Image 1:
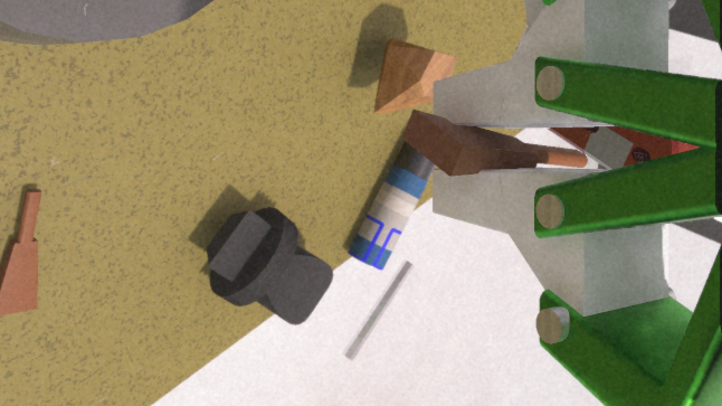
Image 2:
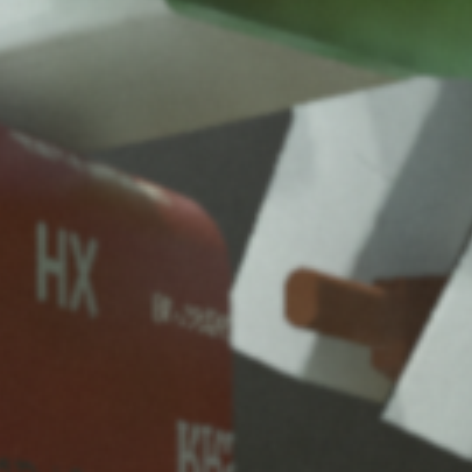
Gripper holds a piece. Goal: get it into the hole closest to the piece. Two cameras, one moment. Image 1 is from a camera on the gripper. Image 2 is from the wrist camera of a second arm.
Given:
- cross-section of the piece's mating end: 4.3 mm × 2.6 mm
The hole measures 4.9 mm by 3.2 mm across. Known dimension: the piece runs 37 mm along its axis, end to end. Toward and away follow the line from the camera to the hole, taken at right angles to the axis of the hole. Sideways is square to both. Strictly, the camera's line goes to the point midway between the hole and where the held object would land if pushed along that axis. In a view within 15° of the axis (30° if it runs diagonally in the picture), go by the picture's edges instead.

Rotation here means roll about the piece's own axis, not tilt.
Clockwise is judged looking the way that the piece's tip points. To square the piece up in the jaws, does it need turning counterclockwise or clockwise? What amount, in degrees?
counterclockwise, 27°
